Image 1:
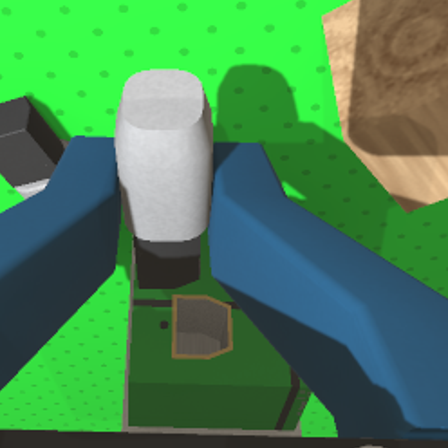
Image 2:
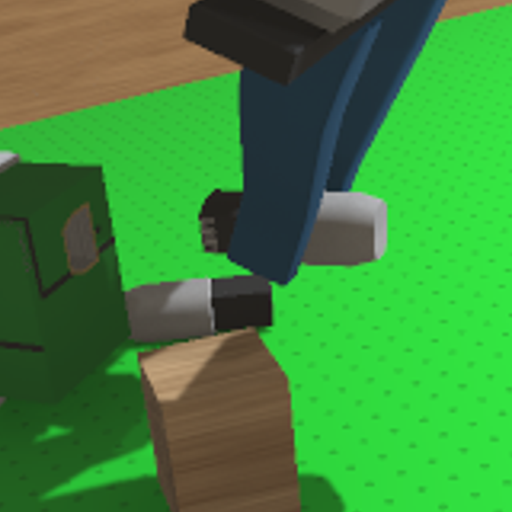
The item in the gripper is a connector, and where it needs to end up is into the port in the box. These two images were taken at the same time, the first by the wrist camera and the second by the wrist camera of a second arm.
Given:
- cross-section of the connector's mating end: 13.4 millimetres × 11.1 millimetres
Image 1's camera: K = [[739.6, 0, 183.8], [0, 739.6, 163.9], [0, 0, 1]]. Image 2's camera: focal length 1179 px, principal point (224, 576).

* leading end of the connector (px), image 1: (170, 258)
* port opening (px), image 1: (202, 326)
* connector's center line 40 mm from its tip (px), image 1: (163, 111)
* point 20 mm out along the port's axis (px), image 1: (209, 280)
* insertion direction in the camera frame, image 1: [-0.05, 0.64, 0.77]
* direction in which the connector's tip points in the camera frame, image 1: [0.01, 0.64, 0.77]
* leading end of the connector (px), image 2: (209, 225)
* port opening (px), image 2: (80, 242)
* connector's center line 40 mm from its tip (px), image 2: (369, 229)
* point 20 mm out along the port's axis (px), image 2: (150, 247)
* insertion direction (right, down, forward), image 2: [-0.90, -0.18, 0.40]
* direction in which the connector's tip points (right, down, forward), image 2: [-0.92, -0.13, 0.36]
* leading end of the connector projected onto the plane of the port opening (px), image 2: (94, 217)
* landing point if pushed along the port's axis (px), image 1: (164, 337)

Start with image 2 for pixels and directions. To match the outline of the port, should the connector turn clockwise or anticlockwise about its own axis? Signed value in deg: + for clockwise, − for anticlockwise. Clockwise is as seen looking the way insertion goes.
0.0

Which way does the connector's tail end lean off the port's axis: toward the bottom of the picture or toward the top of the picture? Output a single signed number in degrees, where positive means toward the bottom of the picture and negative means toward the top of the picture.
-1.8

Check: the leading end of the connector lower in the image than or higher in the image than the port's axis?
higher

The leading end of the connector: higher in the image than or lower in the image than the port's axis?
higher

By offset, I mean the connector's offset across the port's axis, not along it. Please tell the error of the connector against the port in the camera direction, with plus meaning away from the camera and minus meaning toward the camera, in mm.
+7 mm

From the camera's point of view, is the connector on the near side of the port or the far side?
The far side.

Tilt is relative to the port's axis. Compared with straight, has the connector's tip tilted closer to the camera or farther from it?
Closer to the camera.
